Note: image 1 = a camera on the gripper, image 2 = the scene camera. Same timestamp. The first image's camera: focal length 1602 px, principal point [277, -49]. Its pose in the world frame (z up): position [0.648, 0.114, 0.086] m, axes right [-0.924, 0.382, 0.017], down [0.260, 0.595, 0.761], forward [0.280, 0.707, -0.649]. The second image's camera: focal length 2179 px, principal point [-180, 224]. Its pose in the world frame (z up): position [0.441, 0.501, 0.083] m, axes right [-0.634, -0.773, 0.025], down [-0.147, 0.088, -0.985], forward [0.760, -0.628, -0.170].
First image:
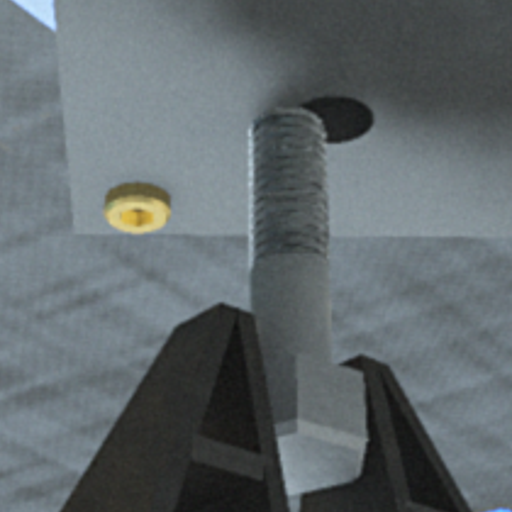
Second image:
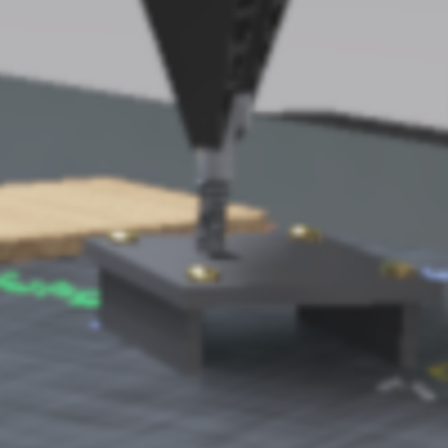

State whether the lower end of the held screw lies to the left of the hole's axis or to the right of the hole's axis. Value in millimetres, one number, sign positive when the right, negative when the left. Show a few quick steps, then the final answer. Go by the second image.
Tip at [208, 251], hole at [221, 256]
Gap along the axis ≈ 0.3 mm
Pushed straight in, it lands at [208, 252]
Its miss has a component of 12.8 px to the left
Scale that way ≈ 5.86 px/mm
Offset = 12.8 / 5.86 = 2.2 mm
So: -2.2
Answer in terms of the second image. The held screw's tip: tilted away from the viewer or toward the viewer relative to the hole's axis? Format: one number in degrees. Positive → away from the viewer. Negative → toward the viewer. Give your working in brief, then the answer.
If it were straight, the held screw would be seen about 80° from end-on
It's seen about 81° from end-on
Its rear end leans 81 - 80 = 1° away from the viewer, so its tip points toward the viewer
So: -1
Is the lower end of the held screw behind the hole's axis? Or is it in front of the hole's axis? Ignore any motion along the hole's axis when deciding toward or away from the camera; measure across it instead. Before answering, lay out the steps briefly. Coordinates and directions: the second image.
The second image: tip at [208, 251], hole at [221, 256]
The first image: tip at [287, 128], hole at [332, 120]
Let g be the gap along the axis, d the offset away from the second image's camera, and s the offset to the right in the second image
s ≈ -2.2 mm
In the second image it looks 0.7 mm out along the axis: 0.98 g + 0.18 d = 0.7
In the first image it looks -3.5 mm across the axis (right is positive): -0.86 d + 0.51 s = -3.5
Solving: g = 0.2 mm, d = 2.8 mm
So: Behind
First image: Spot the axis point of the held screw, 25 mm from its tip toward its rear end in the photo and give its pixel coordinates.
[292, 429]
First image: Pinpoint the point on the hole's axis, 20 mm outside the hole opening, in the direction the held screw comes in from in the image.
[343, 358]
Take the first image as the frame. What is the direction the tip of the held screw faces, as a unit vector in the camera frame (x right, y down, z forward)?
[-0.01, -0.73, 0.68]
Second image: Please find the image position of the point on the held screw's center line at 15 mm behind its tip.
[216, 165]
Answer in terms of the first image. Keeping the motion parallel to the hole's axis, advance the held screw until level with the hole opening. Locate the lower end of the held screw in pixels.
[287, 125]
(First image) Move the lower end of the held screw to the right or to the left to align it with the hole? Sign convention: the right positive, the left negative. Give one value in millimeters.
3.5
